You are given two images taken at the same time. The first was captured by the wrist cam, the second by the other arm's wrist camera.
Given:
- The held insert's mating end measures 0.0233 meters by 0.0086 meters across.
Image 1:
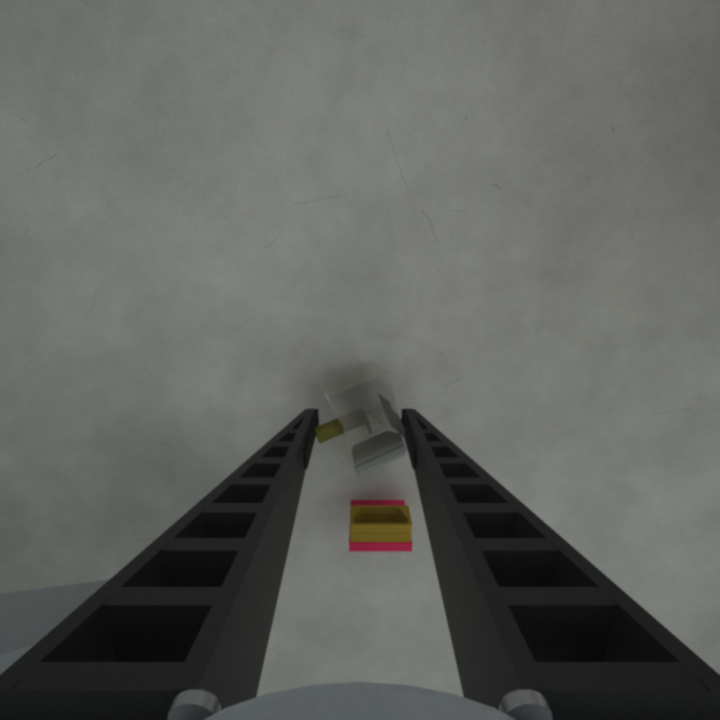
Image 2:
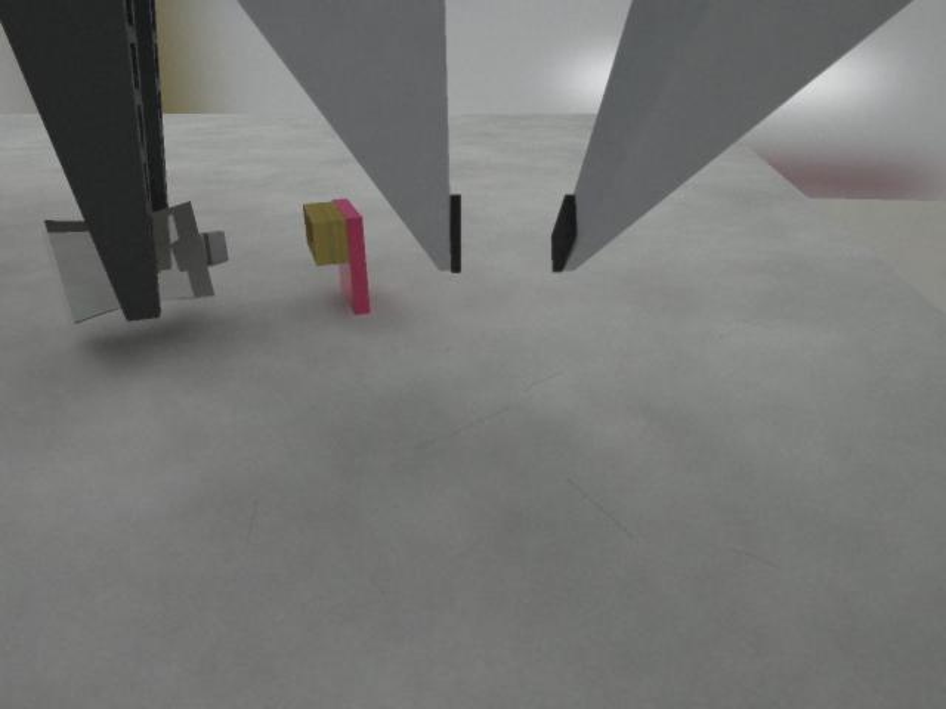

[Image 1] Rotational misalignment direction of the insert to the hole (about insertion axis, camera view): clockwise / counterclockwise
counterclockwise

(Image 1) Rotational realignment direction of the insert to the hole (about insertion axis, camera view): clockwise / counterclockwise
clockwise

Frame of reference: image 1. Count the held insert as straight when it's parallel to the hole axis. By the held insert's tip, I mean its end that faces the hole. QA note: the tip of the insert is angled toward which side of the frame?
Right

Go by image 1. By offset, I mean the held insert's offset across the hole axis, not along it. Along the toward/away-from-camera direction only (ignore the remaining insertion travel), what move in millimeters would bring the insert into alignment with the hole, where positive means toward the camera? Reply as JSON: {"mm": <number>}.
{"mm": 1.8}

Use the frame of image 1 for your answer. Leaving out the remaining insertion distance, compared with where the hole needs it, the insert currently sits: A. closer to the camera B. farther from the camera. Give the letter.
B
